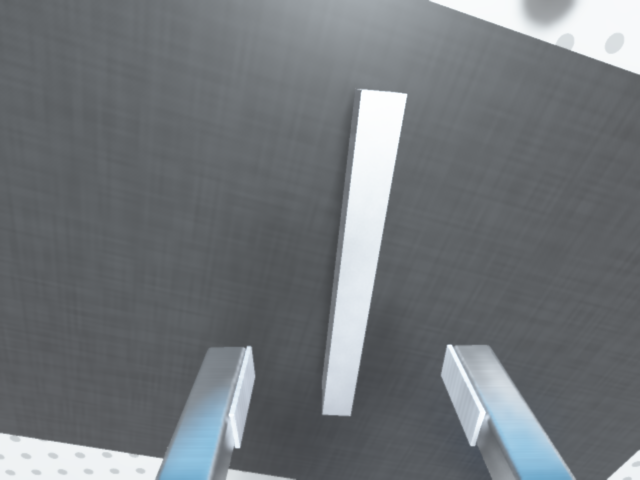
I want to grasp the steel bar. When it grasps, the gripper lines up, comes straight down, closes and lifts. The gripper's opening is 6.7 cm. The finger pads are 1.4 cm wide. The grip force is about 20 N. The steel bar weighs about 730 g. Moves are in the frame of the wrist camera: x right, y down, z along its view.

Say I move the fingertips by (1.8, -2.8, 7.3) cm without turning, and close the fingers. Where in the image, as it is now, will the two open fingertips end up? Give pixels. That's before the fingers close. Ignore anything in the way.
(311, 265) and (428, 264)

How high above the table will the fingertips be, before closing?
0.8 cm

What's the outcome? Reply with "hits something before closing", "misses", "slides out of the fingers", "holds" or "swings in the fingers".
holds

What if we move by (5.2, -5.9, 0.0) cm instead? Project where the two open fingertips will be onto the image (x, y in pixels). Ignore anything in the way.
(400, 194) and (590, 192)

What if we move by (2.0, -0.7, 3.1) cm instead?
(312, 319) and (463, 318)
